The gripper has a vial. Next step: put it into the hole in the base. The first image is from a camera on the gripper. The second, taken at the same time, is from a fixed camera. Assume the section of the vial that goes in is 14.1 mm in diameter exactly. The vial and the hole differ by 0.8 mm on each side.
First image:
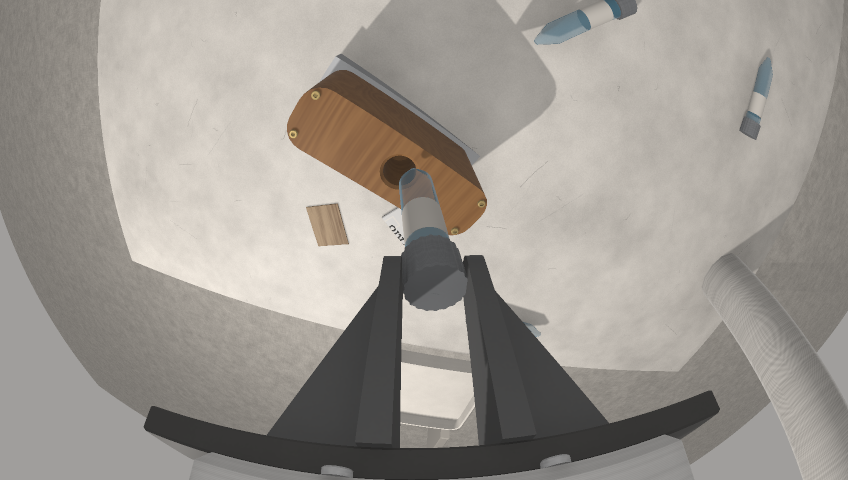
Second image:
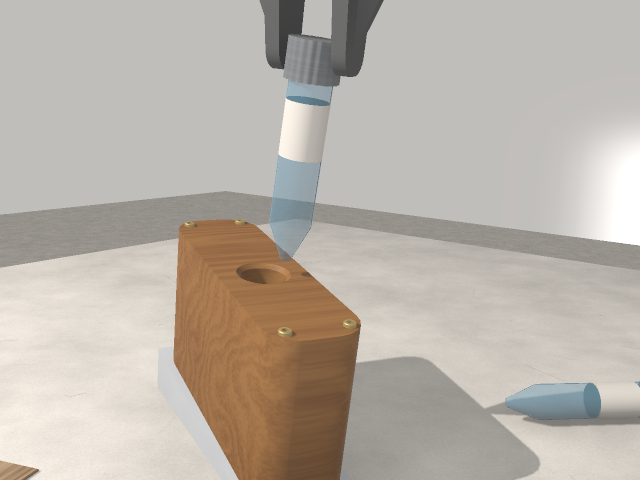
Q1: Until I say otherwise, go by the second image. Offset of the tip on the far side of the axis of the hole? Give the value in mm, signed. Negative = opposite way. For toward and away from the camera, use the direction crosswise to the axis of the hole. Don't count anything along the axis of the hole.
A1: -0.4
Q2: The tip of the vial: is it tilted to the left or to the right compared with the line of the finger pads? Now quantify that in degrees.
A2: Left, 5 degrees
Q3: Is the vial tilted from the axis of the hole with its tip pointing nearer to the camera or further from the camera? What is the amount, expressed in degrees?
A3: Further, 1 degree
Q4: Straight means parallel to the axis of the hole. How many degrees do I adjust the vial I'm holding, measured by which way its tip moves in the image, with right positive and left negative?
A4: 3°
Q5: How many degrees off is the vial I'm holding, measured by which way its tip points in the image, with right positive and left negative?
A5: -3°
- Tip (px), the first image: [413, 171]
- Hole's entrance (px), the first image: [399, 172]
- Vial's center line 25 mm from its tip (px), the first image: [418, 199]
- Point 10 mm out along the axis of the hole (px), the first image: [399, 182]
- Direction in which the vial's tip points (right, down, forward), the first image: [-0.11, -0.60, 0.79]
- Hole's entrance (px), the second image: [263, 273]
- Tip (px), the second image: [285, 258]
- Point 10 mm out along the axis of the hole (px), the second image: [265, 245]
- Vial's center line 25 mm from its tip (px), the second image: [295, 188]
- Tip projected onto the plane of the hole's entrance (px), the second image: [283, 275]
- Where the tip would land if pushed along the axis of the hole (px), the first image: [412, 166]
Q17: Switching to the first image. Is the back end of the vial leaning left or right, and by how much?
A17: Right, 3°
